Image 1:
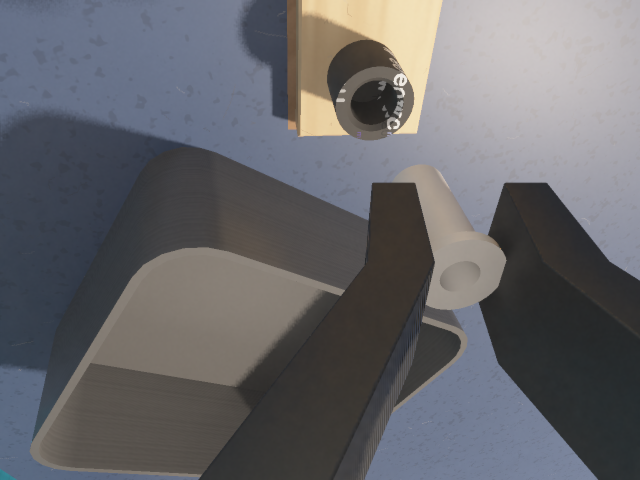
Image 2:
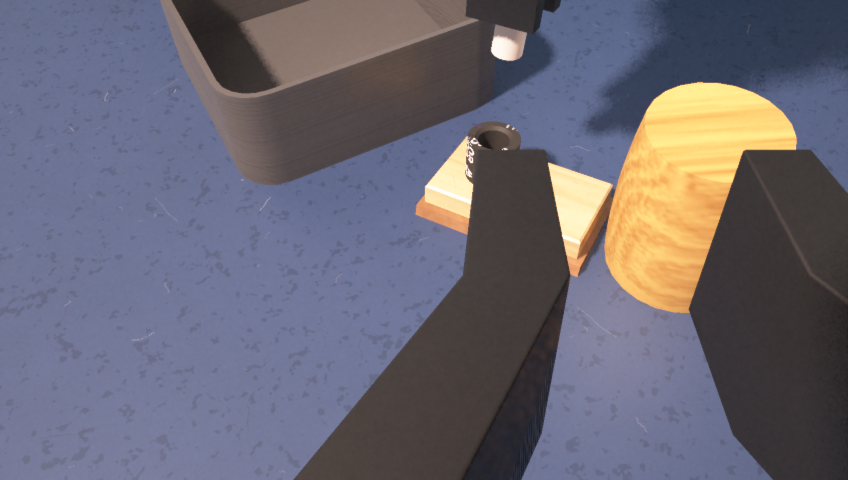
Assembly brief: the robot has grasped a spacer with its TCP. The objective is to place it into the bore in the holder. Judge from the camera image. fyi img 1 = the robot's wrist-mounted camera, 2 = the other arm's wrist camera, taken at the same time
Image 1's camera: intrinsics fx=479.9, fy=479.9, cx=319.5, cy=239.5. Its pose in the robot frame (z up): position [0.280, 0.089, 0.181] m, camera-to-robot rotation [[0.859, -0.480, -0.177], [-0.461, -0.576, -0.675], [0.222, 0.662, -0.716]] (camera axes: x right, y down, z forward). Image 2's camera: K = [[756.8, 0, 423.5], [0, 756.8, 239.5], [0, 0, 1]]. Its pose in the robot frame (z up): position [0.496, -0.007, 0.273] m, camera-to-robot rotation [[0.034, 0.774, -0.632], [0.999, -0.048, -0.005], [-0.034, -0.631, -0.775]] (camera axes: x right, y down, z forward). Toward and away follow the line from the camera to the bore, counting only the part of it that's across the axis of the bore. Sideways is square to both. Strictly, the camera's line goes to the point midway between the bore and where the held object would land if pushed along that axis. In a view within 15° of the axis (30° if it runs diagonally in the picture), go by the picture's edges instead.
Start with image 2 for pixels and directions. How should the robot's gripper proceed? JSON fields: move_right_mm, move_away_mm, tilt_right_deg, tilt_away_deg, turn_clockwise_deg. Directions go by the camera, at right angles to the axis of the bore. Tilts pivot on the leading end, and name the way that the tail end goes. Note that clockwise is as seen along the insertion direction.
{"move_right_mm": -1.2, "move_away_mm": 0.9, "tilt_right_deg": -4, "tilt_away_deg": 1, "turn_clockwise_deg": 0}
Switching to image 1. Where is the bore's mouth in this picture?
x=375, y=105
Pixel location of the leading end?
x=416, y=188
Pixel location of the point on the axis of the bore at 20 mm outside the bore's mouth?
x=392, y=147
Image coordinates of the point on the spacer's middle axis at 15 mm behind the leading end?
x=439, y=236
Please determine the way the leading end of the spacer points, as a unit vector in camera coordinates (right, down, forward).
[-0.11, -0.62, 0.78]
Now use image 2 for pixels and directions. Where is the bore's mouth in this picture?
x=494, y=137
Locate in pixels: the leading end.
x=506, y=51
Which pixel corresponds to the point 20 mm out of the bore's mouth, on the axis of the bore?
x=498, y=92
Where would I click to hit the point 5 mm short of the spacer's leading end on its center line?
x=509, y=38
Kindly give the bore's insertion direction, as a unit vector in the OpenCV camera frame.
[-0.02, 0.70, 0.71]
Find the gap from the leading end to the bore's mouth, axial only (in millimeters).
37.5
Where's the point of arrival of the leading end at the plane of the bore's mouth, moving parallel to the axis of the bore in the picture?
x=497, y=139
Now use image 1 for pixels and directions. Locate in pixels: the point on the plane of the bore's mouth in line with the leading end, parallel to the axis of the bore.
x=377, y=100
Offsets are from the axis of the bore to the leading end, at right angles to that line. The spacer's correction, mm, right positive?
-1.1 mm
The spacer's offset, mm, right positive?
1.1 mm
